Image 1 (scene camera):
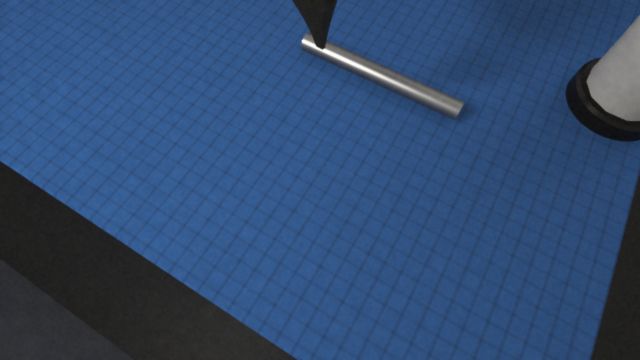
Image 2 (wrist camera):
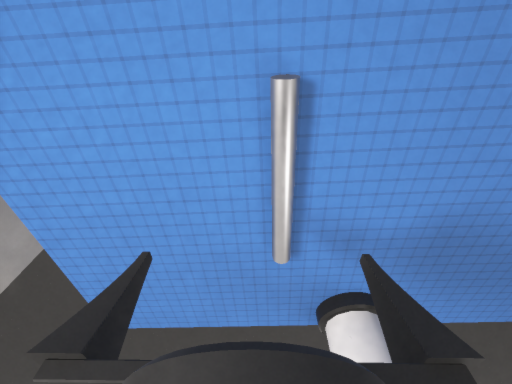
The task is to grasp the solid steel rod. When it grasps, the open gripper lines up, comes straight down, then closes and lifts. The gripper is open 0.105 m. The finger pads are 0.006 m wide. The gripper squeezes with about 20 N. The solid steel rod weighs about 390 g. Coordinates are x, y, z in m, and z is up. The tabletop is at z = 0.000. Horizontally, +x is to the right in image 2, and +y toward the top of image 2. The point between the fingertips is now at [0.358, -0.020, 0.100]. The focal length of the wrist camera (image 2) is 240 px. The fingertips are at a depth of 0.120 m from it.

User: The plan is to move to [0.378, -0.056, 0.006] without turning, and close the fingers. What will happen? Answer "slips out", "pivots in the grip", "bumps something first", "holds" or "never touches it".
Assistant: holds
